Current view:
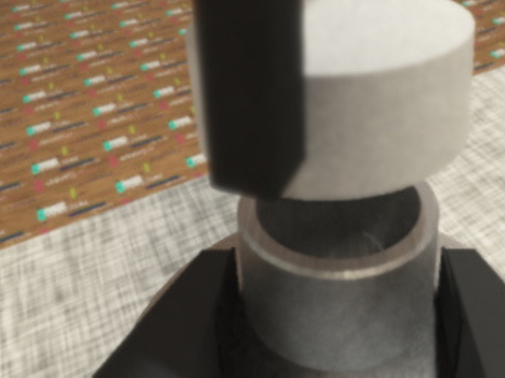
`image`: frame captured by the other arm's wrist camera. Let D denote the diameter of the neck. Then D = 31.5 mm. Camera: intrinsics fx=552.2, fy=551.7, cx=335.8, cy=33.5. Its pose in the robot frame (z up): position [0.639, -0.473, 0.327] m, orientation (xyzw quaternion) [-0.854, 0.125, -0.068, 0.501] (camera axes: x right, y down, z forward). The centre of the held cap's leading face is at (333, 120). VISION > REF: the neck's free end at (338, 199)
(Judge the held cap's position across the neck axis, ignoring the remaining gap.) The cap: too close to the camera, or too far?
Too close
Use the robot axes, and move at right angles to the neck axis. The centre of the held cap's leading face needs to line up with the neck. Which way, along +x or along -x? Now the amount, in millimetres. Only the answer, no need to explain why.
2.0 mm +x
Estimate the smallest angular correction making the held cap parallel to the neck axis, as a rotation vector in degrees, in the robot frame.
[2, 1, 0]
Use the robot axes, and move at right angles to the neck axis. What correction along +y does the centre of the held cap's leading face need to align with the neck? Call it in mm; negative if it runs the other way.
4.9
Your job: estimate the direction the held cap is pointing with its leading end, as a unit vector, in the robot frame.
[-0.02, -0.17, -0.98]
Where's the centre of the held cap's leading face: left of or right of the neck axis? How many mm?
0.6 mm left
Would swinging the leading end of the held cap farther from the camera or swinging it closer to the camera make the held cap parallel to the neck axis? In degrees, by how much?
1 degree farther
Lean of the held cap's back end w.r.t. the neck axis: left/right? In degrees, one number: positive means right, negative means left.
-2
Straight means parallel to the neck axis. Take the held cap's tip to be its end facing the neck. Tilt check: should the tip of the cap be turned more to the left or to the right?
left
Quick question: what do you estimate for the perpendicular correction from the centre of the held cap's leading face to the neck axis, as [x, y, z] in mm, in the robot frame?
[2.0, 4.9, -0.8]
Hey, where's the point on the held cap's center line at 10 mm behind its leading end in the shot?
(331, 52)
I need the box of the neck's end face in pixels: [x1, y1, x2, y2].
[240, 147, 435, 271]
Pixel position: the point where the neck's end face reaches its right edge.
(434, 198)
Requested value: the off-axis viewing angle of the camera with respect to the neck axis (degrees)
53
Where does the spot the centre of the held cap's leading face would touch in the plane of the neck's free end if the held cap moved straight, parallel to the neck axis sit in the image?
(334, 222)
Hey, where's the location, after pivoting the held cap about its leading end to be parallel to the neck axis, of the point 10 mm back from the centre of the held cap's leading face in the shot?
(333, 53)
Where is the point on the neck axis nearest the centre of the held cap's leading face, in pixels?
(337, 102)
